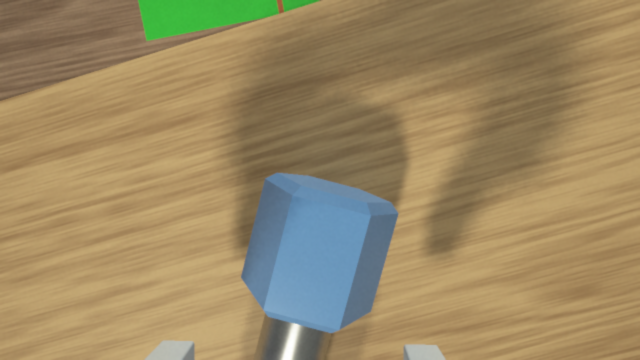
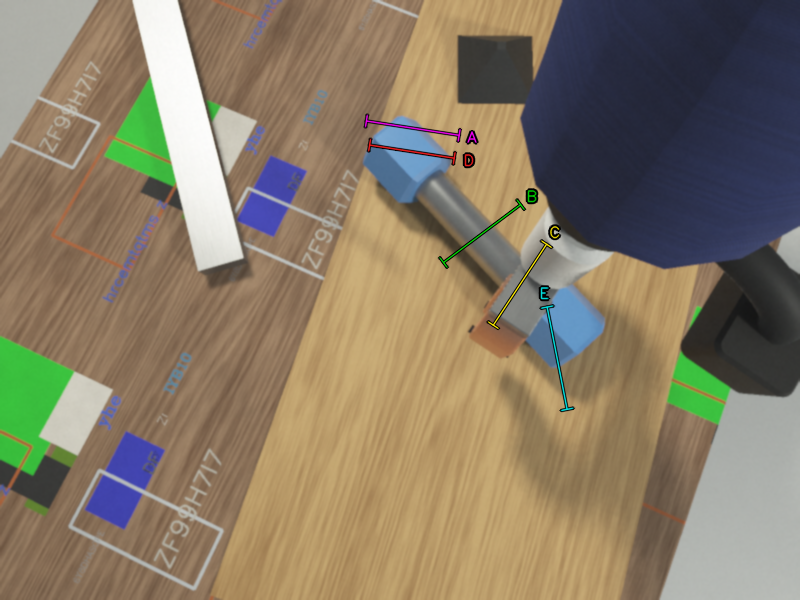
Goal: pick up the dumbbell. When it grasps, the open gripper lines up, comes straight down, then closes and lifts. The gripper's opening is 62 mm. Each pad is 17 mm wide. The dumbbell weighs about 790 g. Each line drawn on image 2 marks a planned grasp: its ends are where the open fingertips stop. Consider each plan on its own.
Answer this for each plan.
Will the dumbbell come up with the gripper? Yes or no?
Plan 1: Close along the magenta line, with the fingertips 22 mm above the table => No
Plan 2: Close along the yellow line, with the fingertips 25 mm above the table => No
